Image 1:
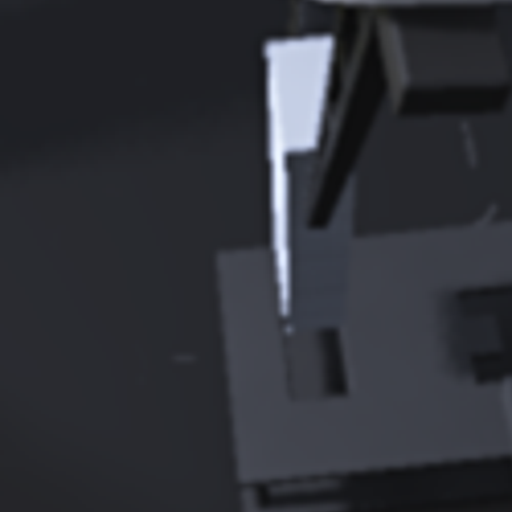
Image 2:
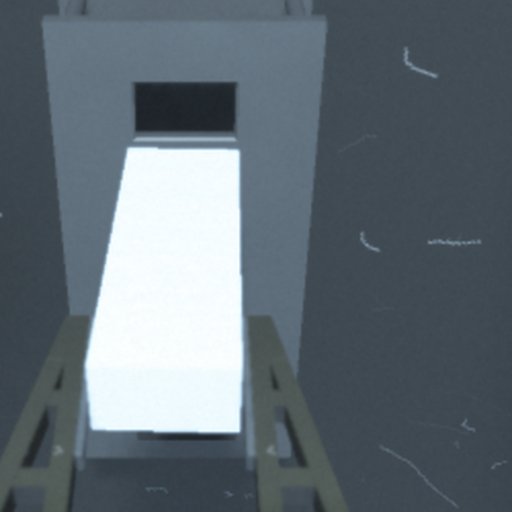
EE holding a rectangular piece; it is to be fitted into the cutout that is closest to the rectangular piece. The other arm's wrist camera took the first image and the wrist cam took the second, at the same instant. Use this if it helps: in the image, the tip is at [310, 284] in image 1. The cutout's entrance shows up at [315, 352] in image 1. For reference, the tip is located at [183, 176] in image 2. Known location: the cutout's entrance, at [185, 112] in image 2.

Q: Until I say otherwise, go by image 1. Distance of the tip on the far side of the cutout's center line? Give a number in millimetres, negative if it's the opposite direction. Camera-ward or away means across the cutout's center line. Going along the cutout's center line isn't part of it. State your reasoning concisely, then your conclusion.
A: Image 1: tip at [310, 284], cutout at [315, 352]
Image 2: tip at [183, 176], cutout at [185, 112]
Let g be the gap along the axis, d the offset away from image 1's camera, and s the offset to the right in image 1
s ≈ -1.7 mm
In image 1 it looks 17.1 mm out along the axis: 0.45 g + 0.89 d + 0.01 s = 17.1
In image 2 it looks -0.1 mm across the axis (right is positive): 0.99 d - 0.11 s = -0.1
Solving: g = 38.6 mm, d = -0.3 mm
So: -0.3
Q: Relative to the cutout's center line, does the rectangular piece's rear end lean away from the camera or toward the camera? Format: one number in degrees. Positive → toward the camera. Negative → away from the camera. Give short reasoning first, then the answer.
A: Tip at [310, 284]
50 mm back along its center line: [311, 172]
If it were straight, that would be at [310, 166]
The difference has a component of 6.2 px toward the camera
At about 3.9 px/mm, that's 6.2 / 3.9 = 1.6 mm
Its rear end leans asin(1.6 / 50) = 2° that way, so its tip points away from the camera
So: 2
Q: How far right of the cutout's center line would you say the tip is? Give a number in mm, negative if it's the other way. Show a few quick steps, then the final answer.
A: Tip at [310, 284], cutout at [315, 352]
Gap along the axis ≈ 38.9 mm
Pushed straight in, it lands at [309, 353]
Its miss has a component of 5.9 px left
Scale that way ≈ 3.58 px/mm
Offset = 5.9 / 3.58 = 1.6 mm
So: -1.6
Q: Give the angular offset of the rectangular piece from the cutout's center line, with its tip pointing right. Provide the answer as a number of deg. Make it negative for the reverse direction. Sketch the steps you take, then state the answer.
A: Tip at [310, 284]
50 mm back along its center line: [311, 172]
If it were straight, that would be at [310, 166]
The difference has a component of 1.0 px right
At about 4.74 px/mm, that's 1.0 / 4.74 = 0.2 mm
Its rear end leans asin(0.2 / 50) = 0° that way
So: 0
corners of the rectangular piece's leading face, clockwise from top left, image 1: [276, 243], [331, 238], [344, 326], [287, 332]
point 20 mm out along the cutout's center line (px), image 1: [316, 319]
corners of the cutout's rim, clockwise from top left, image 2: [133, 84], [236, 84], [234, 138], [135, 138]
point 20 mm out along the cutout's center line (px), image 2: [184, 145]
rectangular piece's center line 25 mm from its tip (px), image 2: [178, 233]
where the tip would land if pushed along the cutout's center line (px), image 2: [184, 106]
